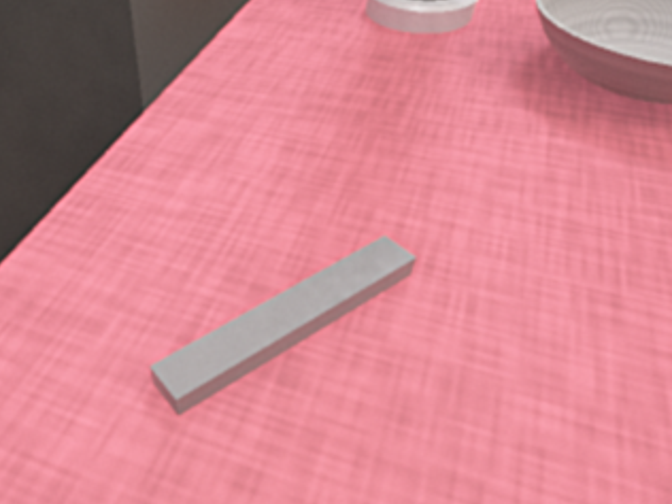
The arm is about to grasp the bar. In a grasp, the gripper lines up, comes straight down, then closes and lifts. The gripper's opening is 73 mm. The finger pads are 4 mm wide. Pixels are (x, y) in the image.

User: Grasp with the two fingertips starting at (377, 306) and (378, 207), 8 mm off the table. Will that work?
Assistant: No
